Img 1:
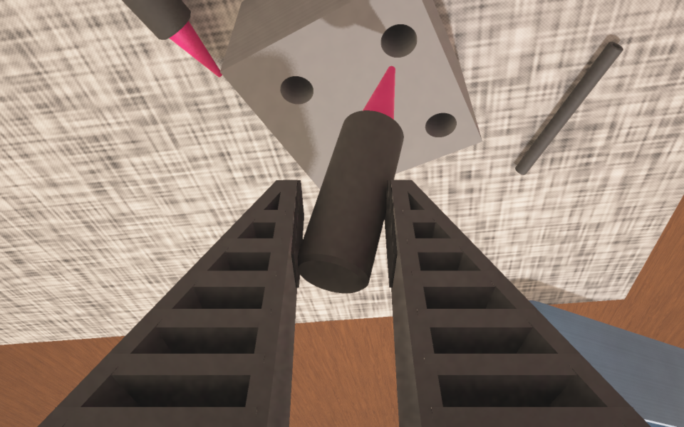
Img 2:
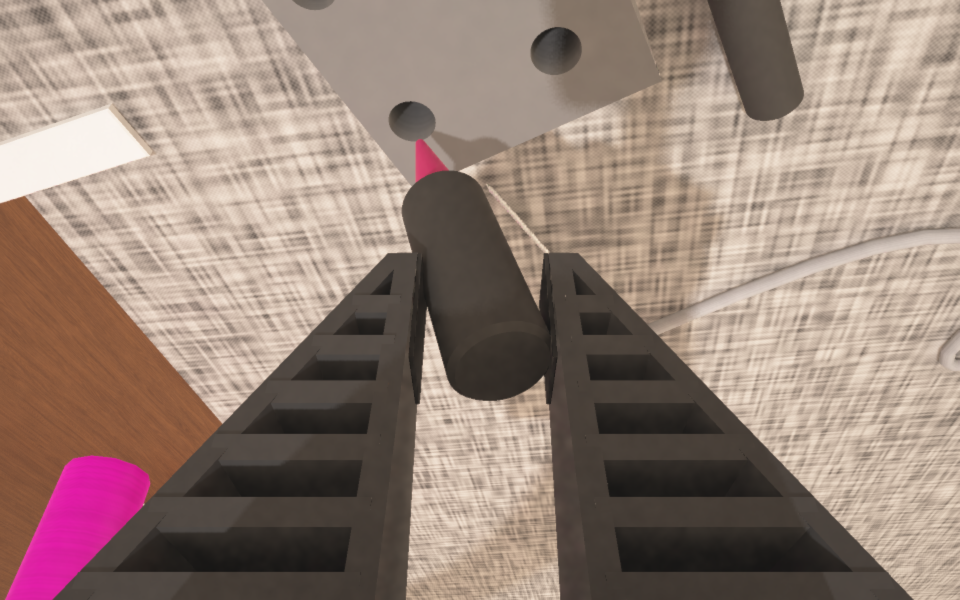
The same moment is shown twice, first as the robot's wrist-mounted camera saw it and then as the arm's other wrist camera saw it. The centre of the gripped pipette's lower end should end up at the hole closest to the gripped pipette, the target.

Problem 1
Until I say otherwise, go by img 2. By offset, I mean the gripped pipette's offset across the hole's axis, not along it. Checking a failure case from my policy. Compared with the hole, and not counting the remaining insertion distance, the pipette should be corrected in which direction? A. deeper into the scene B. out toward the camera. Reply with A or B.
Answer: A
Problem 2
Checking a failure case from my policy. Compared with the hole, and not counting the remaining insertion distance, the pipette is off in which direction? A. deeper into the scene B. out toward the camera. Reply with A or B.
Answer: B
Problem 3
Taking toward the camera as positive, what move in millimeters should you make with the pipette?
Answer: -2.6 mm
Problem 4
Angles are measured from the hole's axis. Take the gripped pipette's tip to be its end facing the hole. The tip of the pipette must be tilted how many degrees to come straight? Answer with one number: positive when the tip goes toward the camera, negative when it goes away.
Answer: +10°
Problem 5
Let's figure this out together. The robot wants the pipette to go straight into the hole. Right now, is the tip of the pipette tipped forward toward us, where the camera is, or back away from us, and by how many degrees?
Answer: Back away from us, 10 degrees.
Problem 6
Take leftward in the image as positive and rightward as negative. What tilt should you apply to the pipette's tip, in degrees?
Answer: -13°
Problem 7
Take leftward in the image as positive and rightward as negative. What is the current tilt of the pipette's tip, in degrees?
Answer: 13°
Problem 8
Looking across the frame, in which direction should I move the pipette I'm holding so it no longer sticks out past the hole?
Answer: To the left.
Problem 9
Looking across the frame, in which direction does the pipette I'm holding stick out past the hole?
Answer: To the right.
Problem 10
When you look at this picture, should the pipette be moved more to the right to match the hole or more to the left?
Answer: left
